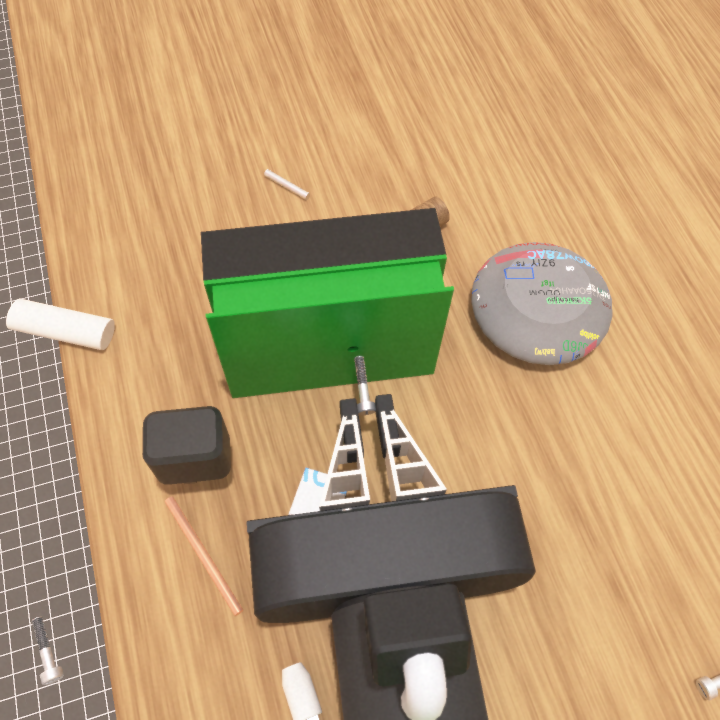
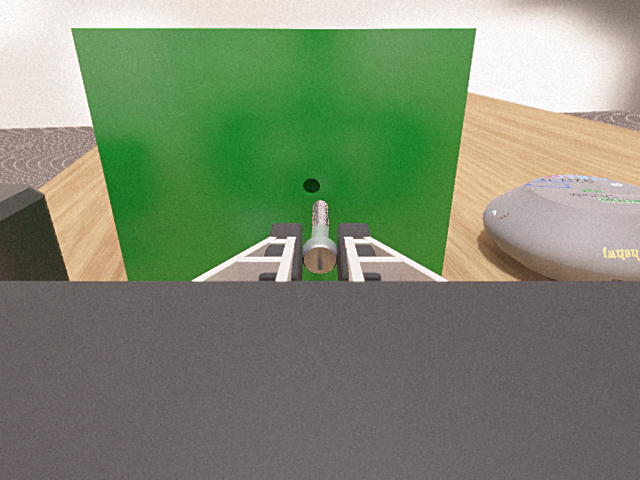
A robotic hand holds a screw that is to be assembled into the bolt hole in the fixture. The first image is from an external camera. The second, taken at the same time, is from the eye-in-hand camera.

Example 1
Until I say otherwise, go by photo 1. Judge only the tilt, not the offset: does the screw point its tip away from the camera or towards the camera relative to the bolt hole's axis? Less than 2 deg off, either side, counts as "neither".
Towards
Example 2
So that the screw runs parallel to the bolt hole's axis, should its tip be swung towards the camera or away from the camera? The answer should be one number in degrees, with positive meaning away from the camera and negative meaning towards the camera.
8
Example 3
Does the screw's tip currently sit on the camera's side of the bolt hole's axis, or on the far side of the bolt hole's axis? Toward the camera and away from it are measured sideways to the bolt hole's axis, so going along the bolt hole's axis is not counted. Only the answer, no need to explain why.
Far side
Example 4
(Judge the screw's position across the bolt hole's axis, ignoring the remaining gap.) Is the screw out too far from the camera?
Yes
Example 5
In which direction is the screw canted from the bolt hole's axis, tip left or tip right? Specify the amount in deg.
Right, 1 deg
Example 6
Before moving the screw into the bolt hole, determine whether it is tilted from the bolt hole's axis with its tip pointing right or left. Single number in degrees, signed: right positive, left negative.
1
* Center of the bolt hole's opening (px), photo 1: (352, 349)
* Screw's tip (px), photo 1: (358, 357)
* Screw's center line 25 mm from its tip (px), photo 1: (365, 404)
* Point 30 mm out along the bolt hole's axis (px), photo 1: (361, 403)
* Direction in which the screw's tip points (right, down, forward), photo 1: [-0.13, -0.93, 0.33]
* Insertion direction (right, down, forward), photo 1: [-0.14, -0.88, 0.45]
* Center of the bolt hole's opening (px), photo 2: (311, 186)
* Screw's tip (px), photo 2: (320, 206)
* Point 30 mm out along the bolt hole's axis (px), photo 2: (309, 223)
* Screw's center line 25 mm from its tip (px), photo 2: (320, 251)
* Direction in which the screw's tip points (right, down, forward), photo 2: [0.00, -0.55, 0.84]
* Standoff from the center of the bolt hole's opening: 2.0 mm
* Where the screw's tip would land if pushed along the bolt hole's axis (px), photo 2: (320, 204)
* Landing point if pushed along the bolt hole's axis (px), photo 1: (358, 354)
